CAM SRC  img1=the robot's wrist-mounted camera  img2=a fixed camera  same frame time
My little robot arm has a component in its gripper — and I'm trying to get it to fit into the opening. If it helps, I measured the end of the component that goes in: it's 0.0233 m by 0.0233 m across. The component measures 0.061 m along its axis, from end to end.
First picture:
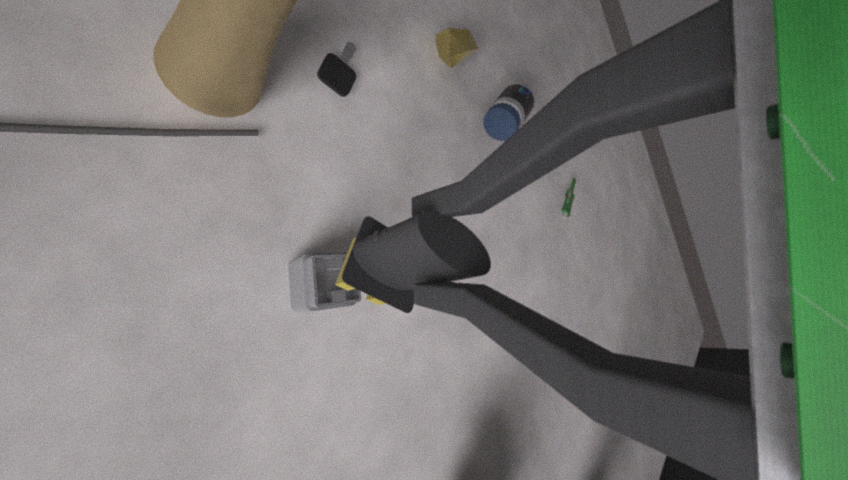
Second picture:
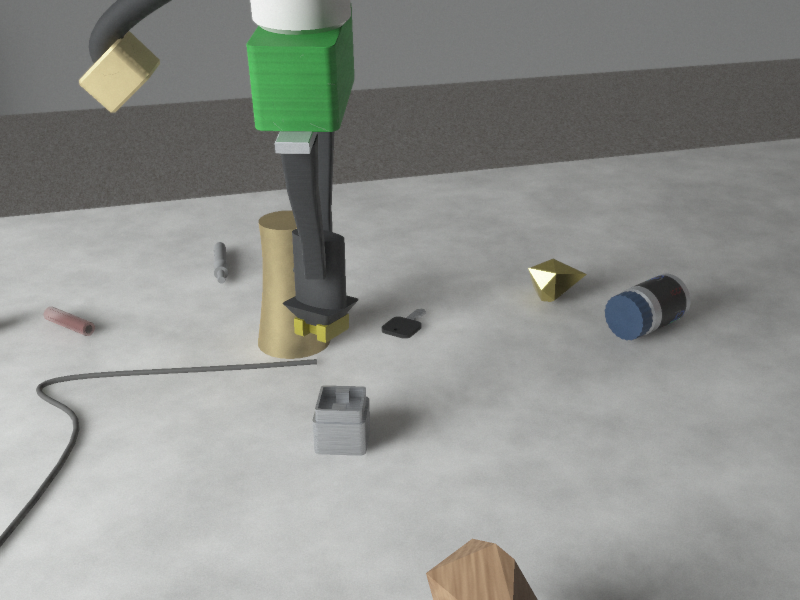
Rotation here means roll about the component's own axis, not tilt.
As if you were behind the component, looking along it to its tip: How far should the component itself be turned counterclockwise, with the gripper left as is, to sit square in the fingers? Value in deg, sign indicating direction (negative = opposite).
29
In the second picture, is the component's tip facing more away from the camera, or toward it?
Away
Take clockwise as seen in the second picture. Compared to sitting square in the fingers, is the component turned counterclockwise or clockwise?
Clockwise
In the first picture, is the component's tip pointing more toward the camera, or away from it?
Away
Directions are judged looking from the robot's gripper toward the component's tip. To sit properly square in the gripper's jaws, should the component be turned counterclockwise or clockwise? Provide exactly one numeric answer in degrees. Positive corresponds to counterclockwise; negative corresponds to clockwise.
29
